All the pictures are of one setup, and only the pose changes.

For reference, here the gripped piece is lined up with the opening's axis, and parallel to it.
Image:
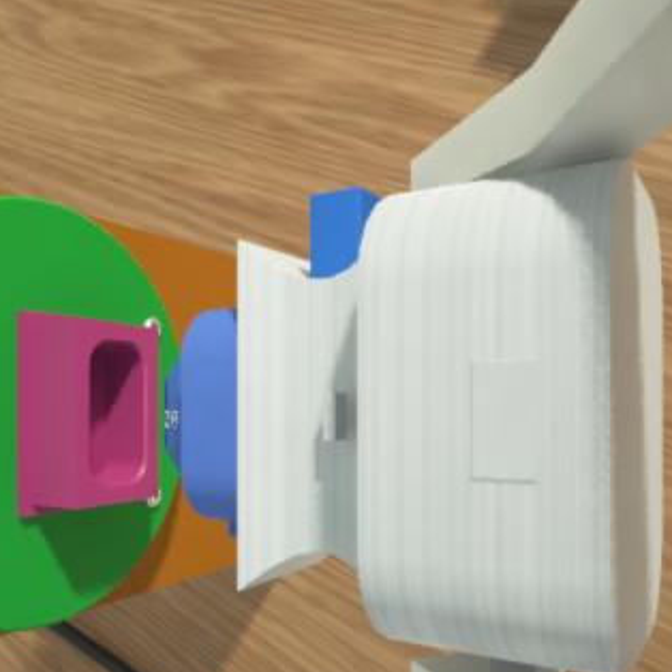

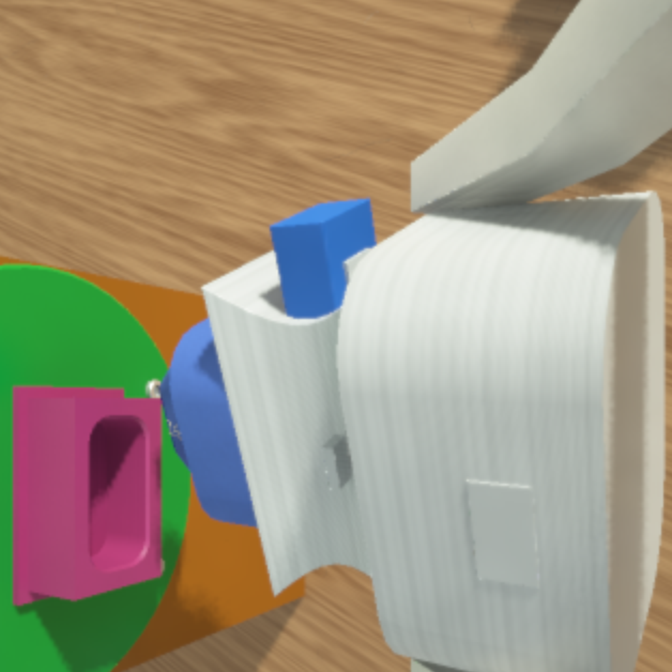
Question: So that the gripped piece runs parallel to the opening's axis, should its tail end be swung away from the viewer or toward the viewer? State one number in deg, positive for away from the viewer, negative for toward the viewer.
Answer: 0
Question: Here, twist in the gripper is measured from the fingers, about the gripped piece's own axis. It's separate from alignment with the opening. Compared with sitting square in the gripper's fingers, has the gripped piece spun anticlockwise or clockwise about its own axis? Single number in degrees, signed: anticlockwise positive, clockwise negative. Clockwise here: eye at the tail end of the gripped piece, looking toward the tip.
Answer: +25
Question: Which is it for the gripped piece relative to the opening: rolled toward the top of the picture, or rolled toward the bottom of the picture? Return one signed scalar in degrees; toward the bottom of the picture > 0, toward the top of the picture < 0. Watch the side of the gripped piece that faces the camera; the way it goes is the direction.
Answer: +25
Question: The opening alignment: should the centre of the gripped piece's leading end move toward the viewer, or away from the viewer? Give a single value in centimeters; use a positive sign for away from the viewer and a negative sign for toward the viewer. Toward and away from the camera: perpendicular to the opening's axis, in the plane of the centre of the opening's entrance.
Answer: -0.44
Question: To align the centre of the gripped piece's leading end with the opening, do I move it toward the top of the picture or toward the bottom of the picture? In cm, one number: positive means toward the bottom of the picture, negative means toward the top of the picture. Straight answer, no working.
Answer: +1.45
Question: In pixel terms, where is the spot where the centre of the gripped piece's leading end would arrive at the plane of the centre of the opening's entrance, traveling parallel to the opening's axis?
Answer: (143, 412)
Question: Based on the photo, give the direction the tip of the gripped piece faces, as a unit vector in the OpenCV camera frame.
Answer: [-0.84, -0.05, 0.54]
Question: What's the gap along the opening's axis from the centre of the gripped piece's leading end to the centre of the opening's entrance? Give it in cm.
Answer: 0.89 cm

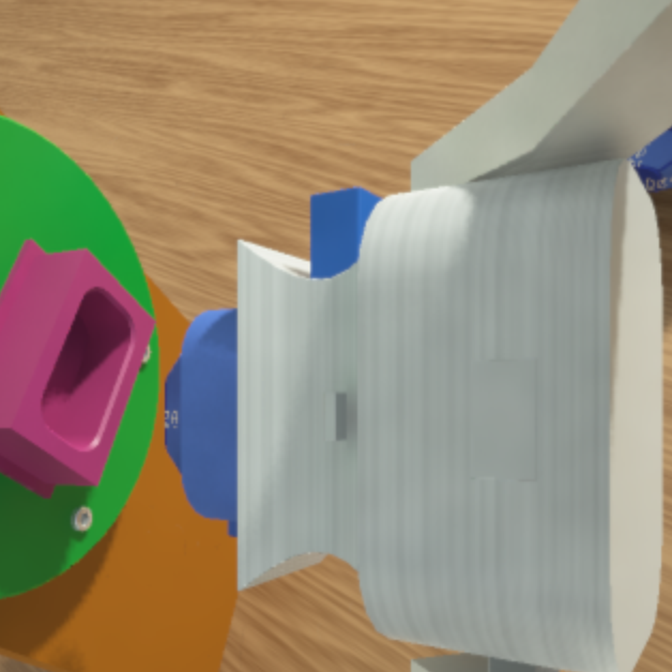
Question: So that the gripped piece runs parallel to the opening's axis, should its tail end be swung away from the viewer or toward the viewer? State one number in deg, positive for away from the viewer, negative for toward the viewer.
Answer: +5
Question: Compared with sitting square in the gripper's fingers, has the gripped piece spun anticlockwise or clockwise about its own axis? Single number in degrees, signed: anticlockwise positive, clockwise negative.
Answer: 0
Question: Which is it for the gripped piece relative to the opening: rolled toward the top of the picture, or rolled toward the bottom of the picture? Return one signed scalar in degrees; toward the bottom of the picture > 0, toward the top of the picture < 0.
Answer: +29
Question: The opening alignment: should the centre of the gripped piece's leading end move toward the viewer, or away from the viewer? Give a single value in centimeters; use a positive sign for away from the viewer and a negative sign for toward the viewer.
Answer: -1.26
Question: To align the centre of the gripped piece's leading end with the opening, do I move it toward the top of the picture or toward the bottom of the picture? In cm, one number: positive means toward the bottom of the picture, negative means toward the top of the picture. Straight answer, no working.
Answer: -0.81
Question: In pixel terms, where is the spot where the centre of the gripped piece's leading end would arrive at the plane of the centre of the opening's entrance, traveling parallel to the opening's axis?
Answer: (141, 413)
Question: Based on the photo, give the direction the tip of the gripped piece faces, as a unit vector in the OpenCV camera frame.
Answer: [-0.85, 0.00, 0.53]
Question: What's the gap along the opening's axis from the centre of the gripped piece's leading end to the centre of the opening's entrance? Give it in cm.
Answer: 0.85 cm

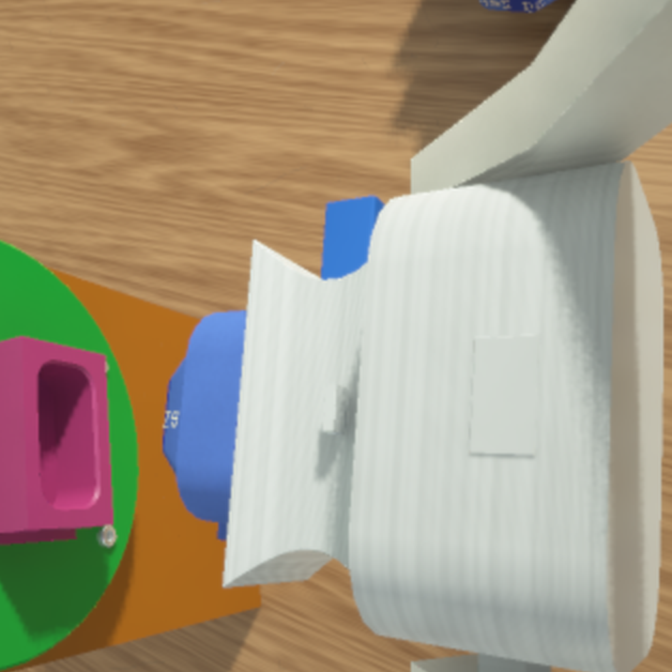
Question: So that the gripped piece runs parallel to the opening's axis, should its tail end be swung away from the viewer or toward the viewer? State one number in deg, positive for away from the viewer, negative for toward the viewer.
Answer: +5
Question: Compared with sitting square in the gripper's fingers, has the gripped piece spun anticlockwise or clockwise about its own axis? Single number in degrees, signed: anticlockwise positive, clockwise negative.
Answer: -9
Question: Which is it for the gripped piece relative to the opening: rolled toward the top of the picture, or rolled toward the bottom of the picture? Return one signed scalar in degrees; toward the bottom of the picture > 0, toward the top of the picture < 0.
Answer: -3
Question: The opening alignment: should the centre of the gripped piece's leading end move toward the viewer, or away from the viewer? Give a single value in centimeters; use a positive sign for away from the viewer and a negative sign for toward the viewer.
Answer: -0.54
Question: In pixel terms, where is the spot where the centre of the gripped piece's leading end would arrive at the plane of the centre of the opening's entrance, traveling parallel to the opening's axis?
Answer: (90, 433)
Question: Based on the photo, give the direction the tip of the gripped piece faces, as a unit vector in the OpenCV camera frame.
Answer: [-0.85, 0.00, 0.53]
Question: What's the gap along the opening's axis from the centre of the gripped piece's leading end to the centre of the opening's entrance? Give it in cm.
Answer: 2.08 cm

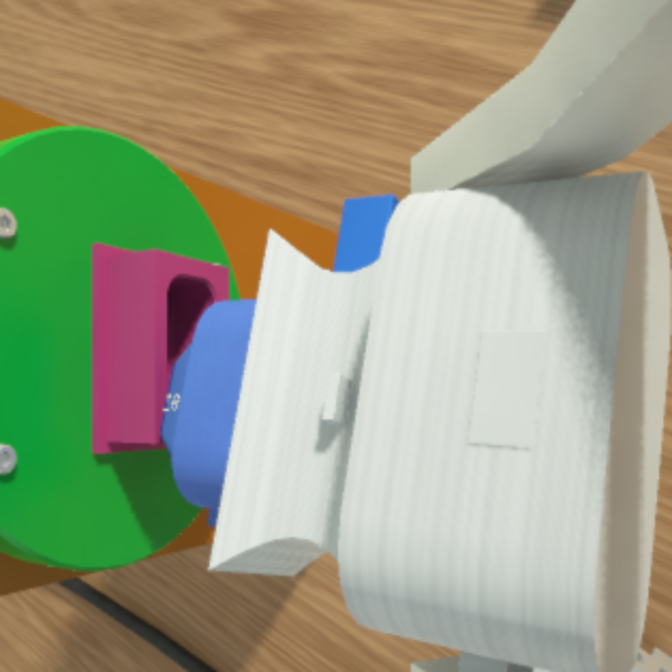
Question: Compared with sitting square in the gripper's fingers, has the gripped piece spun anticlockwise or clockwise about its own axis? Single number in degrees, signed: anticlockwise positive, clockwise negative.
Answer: -13
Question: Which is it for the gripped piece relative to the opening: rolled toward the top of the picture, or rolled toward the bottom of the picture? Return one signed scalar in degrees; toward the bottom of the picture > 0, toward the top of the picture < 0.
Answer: -13
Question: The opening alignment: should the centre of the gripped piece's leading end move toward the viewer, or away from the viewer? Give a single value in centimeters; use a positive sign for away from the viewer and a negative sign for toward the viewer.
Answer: +0.59
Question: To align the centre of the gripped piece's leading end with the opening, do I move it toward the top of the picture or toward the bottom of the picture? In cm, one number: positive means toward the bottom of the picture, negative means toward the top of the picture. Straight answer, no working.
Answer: -0.96
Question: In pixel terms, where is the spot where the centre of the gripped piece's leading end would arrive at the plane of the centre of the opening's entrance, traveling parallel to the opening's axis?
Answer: (174, 403)
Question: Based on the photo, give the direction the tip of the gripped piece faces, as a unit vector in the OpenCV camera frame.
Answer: [-0.84, -0.05, 0.54]
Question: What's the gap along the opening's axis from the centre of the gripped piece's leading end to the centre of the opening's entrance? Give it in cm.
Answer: 0.14 cm
